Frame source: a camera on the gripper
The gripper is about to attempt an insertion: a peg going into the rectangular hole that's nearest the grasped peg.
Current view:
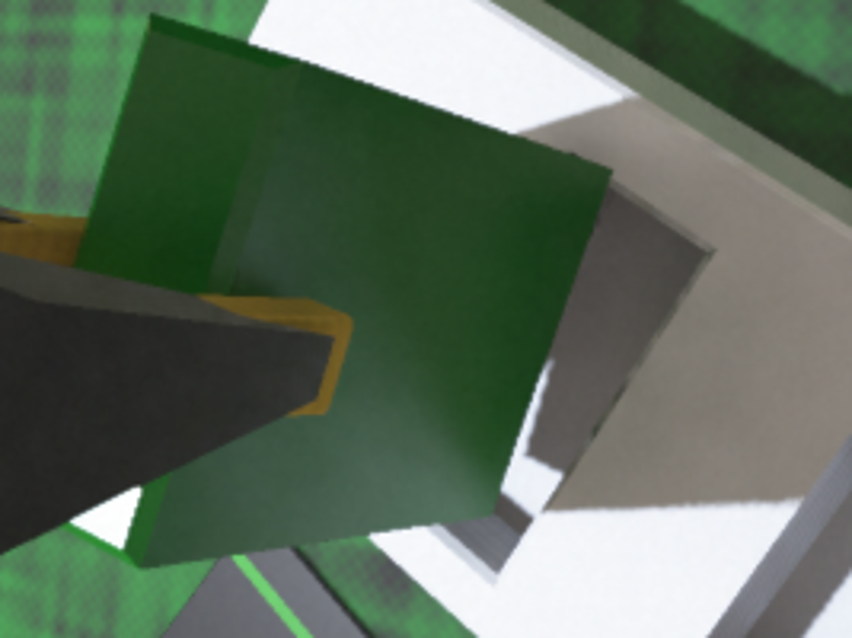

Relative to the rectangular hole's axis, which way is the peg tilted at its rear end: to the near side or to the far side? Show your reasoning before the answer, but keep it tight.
Tip at (497, 323)
50 mm back along its center line: (248, 299)
If it were straight, that would be at (188, 318)
The difference has a component of 57.7 px to the near side
At about 10.04 px/mm, that's 57.7 / 10.04 = 5.7 mm
Its rear end leans asin(5.7 / 50) = 7° that way, so its tip points to the far side
Final answer: Near side
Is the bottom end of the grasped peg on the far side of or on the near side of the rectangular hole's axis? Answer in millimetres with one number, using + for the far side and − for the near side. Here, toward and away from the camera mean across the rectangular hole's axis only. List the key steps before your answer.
Tip at (497, 323), rectangular hole at (532, 373)
Gap along the axis ≈ 1.8 mm
Pushed straight in, it lands at (506, 323)
Its miss has a component of 25.6 px to the far side
Scale that way ≈ 8.76 px/mm
Offset = 25.6 / 8.76 = 2.9 mm
Final answer: 2.9
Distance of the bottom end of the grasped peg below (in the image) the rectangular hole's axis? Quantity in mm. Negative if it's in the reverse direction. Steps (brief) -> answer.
Tip at (497, 323), rectangular hole at (532, 373)
Gap along the axis ≈ 1.8 mm
Pushed straight in, it lands at (506, 323)
Its miss has a component of 49.8 px toward the top of the picture
Scale that way ≈ 9.75 px/mm
Offset = 49.8 / 9.75 = 5.1 mm
Final answer: -5.1
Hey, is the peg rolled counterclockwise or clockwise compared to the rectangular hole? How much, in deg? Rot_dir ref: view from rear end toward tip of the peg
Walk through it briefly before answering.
Across its tip, its midline runs from (443, 479) to (553, 163)
Matched to the rectangular hole, that would run from (409, 458) to (591, 181)
So it's rolled about 15° counterclockwise
Final answer: 15 degrees counterclockwise
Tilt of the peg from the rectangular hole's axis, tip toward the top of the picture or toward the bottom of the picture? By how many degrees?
2 degrees down
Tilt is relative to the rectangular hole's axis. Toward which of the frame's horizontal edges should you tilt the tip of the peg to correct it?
Toward the top edge
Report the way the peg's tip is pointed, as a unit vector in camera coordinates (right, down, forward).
[0.54, 0.05, 0.84]
